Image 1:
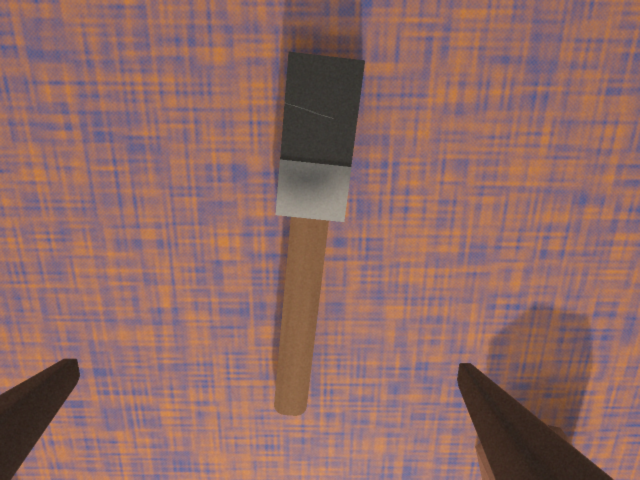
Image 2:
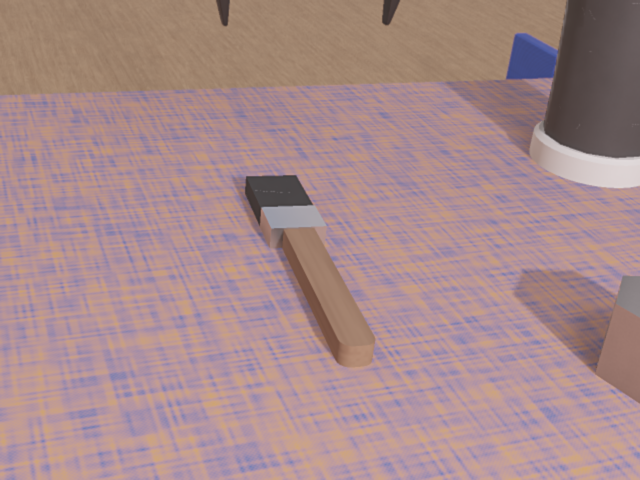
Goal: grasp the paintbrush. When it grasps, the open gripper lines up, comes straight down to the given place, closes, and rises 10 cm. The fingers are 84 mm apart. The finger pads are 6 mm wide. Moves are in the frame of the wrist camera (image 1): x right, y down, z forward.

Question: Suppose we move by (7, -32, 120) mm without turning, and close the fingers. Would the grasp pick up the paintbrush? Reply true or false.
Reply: true
